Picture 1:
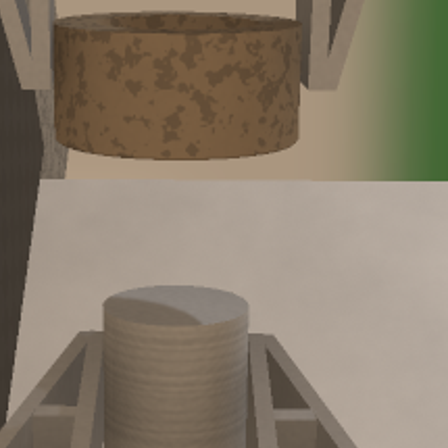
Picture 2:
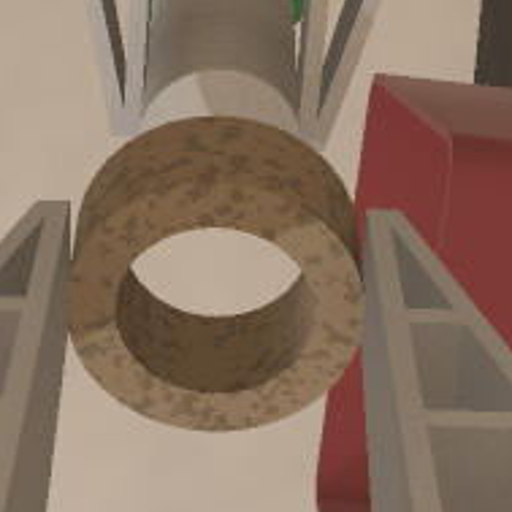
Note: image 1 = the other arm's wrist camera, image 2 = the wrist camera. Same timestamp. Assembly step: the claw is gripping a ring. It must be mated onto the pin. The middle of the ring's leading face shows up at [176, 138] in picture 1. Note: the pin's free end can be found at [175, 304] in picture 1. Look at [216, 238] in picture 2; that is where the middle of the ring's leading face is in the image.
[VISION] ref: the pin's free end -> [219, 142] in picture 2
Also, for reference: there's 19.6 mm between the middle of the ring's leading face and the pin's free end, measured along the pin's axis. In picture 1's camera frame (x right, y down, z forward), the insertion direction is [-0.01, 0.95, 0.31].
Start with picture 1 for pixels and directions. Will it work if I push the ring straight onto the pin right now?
Yes. It's lined up and straight, so guide it straight on.

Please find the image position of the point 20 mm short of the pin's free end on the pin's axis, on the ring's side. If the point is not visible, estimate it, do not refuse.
[176, 135]

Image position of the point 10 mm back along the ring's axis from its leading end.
[177, 49]

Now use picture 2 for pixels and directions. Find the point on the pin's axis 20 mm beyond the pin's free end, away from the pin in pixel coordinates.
[216, 240]

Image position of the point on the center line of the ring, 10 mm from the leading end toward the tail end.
[215, 295]

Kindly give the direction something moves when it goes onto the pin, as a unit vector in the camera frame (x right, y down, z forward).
[0.04, -0.53, 0.85]

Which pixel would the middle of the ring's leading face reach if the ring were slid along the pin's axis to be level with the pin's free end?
[219, 142]

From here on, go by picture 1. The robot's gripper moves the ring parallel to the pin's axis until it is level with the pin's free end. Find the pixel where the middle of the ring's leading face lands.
[175, 304]
